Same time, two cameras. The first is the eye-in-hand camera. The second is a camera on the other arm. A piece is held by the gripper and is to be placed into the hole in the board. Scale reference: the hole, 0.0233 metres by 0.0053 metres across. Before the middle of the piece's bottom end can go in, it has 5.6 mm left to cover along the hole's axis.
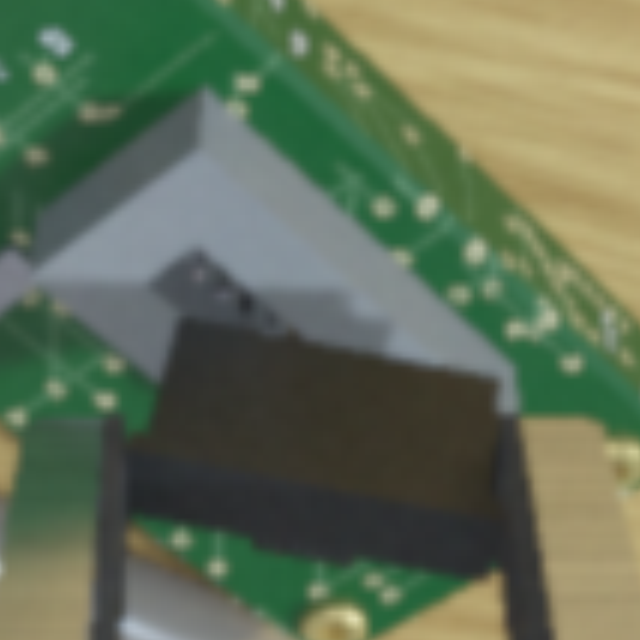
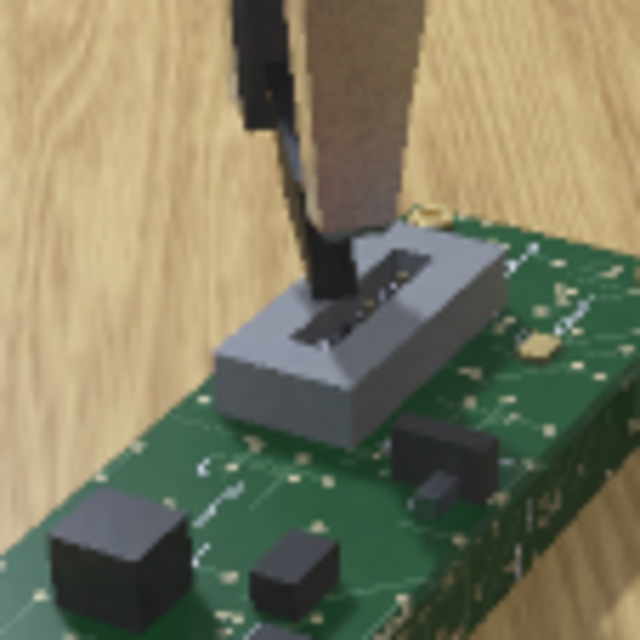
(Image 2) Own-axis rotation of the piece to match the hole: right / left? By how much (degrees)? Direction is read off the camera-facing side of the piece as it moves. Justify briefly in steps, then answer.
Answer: Across its leading end, its midline runs from (296, 245) to (342, 237)
Matched to the hole, that would run from (299, 236) to (339, 246)
So it's rolled about 40° right
Answer: left, 40 deg
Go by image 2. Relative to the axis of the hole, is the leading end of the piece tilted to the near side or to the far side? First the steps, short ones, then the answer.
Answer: Leading end at (319, 241)
10 mm back along its center line: (310, 164)
If it were straight, that would be at (316, 158)
The difference has a component of 4.9 px to the near side
At about 4.09 px/mm, that's 4.9 / 4.09 = 1.2 mm
Its tail end leans asin(1.2 / 10) = 7° that way, so its leading end points to the far side
Answer: far side
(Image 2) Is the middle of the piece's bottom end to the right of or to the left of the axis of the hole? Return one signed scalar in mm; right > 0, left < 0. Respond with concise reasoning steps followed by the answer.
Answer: Leading end at (319, 241), hole at (363, 297)
Gap along the axis ≈ 5.6 mm
Pushed straight in, it lands at (321, 287)
Its miss has a component of 42.5 px left
Scale that way ≈ 9.15 px/mm
Offset = 42.5 / 9.15 = 4.6 mm
Answer: -4.6
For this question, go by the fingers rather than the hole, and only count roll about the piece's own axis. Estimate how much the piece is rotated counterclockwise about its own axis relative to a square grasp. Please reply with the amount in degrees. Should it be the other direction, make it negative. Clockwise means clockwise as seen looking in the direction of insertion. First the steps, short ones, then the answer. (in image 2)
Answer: Across its leading end, its midline runs from (296, 245) to (342, 237)
Square in the fingers, that would run from (297, 247) to (341, 235)
So it's rolled about 8° clockwise
Answer: -8
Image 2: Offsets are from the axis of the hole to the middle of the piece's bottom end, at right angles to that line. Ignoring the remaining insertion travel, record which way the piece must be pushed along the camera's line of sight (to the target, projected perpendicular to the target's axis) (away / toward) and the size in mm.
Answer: Toward, 2.8 mm
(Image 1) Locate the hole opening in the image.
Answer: (280, 357)
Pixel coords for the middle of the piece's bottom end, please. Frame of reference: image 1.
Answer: (334, 371)
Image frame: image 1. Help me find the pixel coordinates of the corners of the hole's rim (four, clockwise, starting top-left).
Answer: (142, 283), (196, 244), (410, 426), (357, 460)
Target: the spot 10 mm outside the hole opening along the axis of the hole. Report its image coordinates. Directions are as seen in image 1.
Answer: (277, 452)
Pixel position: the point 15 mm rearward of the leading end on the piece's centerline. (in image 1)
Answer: (312, 508)
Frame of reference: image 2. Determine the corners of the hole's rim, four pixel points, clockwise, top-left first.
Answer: (287, 339), (395, 247), (436, 257), (330, 350)
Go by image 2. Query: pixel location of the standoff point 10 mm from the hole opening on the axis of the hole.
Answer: (361, 215)
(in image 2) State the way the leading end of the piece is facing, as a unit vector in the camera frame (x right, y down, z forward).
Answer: [0.00, 0.74, 0.68]
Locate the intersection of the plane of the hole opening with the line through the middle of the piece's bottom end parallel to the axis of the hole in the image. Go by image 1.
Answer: (335, 319)
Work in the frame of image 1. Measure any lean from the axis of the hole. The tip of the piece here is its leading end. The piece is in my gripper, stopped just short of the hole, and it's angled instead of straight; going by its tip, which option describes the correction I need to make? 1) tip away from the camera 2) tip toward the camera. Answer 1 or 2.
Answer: 2
